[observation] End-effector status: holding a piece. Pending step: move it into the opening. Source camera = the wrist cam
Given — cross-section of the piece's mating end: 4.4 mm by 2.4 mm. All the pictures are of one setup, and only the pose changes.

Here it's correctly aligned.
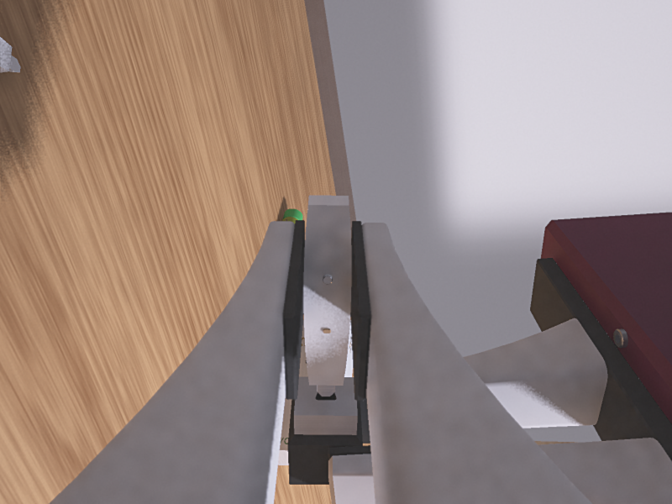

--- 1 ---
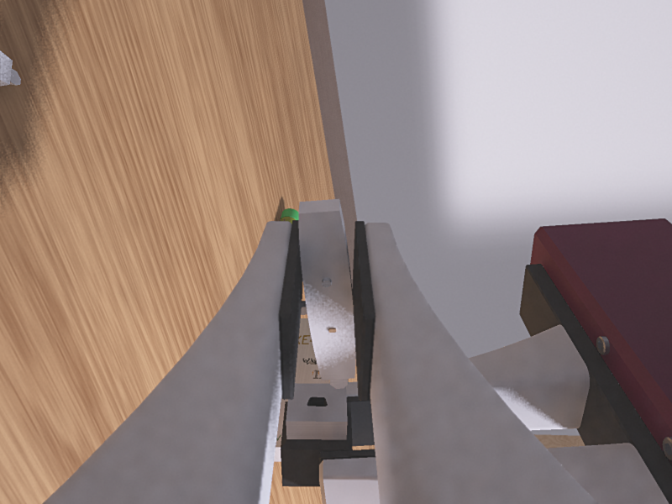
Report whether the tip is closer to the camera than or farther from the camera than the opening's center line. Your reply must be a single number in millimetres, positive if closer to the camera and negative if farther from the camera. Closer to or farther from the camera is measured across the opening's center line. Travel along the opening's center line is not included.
0

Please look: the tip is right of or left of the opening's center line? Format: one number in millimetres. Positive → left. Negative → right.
-5

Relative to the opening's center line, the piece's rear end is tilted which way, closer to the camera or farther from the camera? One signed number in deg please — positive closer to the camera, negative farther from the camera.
4

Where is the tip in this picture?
(340, 387)

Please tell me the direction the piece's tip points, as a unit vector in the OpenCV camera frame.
[0.08, 0.82, 0.57]

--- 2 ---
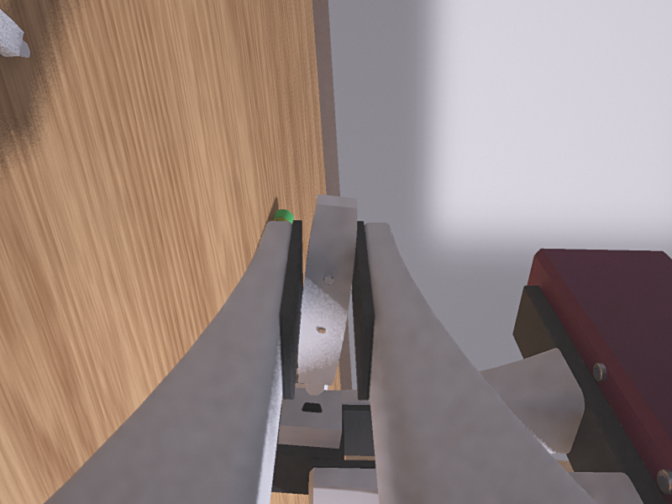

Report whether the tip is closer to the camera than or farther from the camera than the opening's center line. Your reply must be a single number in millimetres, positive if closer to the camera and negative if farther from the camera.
0

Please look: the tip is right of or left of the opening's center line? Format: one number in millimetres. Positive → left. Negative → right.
0

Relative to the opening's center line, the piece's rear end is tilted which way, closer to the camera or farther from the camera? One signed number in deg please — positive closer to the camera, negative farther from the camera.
0

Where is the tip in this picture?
(313, 393)

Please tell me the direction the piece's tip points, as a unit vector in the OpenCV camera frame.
[-0.11, 0.86, 0.50]

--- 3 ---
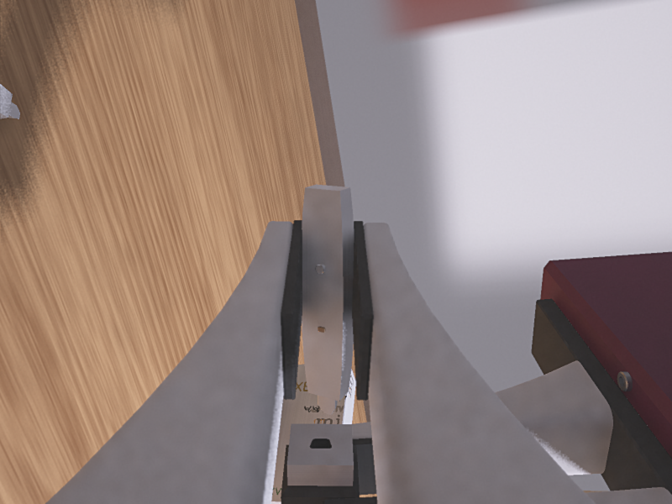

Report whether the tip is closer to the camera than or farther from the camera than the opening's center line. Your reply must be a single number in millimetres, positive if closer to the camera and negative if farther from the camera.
0

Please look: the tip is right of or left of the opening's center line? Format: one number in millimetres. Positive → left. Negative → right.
-2

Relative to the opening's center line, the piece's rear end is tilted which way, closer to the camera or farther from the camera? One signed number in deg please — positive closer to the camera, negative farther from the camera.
-9

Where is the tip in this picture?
(328, 412)

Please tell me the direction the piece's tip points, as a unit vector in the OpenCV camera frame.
[0.00, 0.96, 0.28]

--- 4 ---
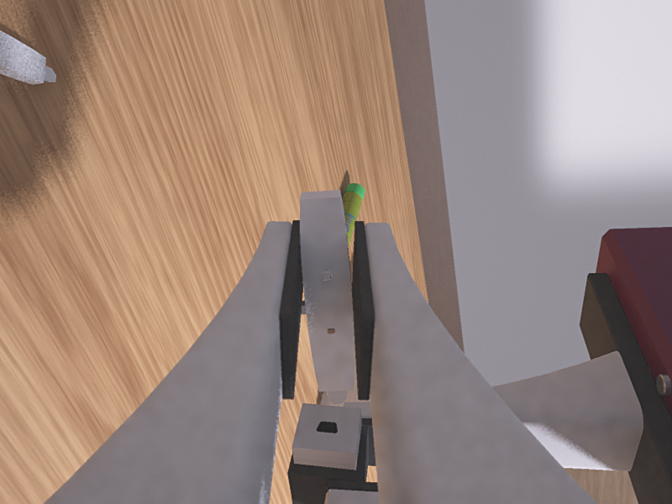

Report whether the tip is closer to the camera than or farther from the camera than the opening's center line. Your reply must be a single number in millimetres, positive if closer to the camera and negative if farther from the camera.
-2

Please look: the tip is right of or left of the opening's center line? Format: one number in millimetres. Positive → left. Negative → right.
-3

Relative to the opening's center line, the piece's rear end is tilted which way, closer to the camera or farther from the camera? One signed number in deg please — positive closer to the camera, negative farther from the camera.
-11

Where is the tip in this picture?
(337, 402)

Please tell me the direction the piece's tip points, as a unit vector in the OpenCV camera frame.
[0.07, 0.91, 0.41]

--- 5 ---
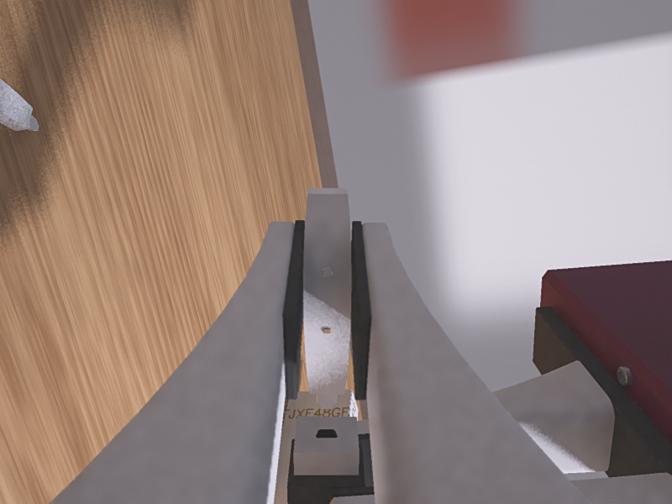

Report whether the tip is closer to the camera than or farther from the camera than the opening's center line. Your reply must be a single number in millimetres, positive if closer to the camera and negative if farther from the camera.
0

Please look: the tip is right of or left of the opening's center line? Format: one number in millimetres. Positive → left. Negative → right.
0

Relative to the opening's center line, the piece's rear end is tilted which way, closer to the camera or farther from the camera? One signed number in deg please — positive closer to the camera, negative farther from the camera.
0

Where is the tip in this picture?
(326, 407)

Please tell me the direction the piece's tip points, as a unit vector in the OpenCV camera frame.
[-0.01, 0.94, 0.35]

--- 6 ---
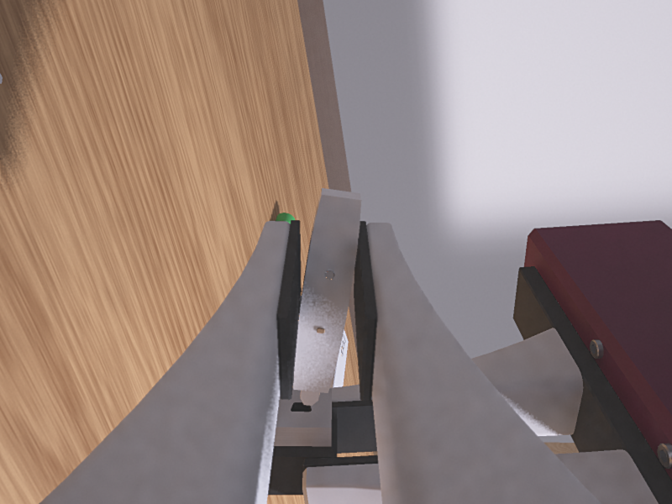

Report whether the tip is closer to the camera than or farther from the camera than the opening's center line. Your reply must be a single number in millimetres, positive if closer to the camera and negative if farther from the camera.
3

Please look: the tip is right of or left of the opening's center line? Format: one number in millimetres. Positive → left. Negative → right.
-2

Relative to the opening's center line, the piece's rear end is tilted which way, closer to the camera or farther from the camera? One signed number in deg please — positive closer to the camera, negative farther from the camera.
-7

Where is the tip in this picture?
(308, 403)

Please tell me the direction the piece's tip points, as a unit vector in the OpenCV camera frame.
[-0.15, 0.91, 0.38]

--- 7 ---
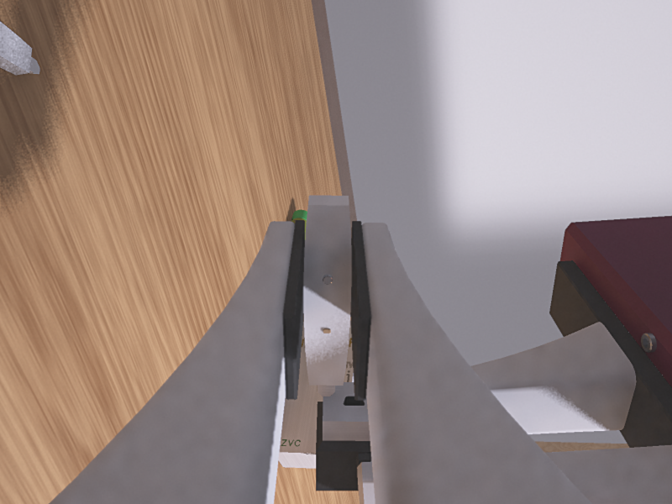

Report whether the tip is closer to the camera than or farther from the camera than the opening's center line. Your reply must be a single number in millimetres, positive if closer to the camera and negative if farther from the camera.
-1

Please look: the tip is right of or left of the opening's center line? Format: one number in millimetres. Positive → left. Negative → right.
7

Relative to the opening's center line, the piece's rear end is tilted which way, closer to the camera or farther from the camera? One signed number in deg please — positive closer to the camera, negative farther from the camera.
0

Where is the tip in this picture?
(326, 394)

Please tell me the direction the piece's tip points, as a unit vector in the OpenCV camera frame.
[-0.02, 0.87, 0.50]
